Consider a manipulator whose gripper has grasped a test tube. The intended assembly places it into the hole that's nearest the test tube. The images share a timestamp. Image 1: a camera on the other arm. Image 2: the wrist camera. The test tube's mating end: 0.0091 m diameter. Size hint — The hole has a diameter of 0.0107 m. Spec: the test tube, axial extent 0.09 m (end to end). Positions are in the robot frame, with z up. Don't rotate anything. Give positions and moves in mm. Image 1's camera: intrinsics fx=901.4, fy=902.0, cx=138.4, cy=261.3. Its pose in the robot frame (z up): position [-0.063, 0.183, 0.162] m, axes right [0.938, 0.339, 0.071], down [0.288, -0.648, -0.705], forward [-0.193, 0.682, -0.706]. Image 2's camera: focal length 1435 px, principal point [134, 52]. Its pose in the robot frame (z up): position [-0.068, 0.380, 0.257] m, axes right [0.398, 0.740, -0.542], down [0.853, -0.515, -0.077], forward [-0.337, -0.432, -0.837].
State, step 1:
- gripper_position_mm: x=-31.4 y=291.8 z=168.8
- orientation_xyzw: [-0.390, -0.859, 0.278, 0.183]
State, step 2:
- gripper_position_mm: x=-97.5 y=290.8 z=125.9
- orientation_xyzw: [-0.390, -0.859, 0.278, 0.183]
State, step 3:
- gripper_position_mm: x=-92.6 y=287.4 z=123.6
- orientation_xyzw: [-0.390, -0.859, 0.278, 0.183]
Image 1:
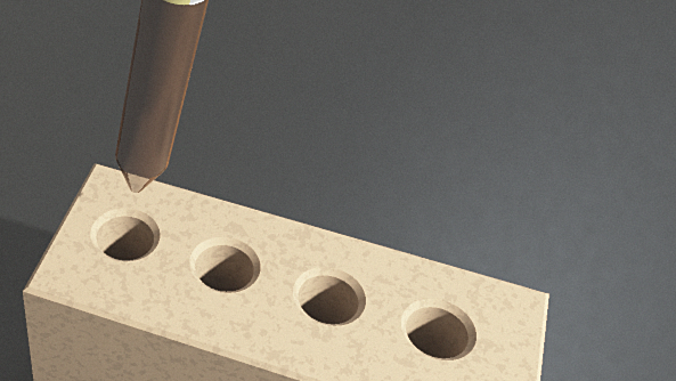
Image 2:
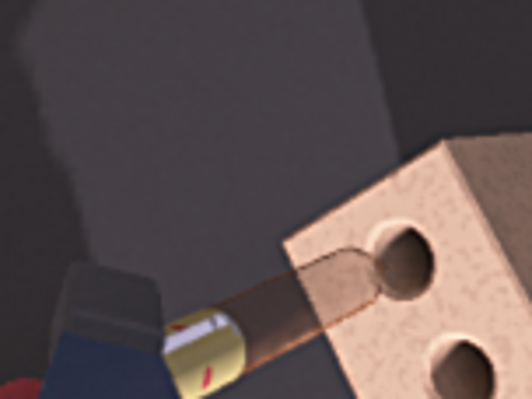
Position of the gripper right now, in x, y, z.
x=-92.6 y=287.4 z=123.6

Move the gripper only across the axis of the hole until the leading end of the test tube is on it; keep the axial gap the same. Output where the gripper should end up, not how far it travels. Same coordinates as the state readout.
x=-93.5 y=285.2 z=123.3

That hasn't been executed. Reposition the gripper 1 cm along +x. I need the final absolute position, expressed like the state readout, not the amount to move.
x=-82.6 y=287.4 z=123.6

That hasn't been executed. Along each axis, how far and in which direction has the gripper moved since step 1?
x=-61.2 y=-4.4 z=-45.2
